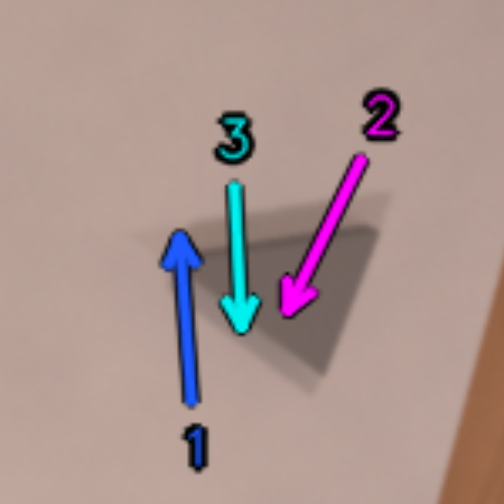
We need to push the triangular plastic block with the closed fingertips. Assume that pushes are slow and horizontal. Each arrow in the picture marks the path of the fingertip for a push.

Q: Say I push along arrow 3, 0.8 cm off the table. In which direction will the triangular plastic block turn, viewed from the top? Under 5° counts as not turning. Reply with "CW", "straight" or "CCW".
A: CCW
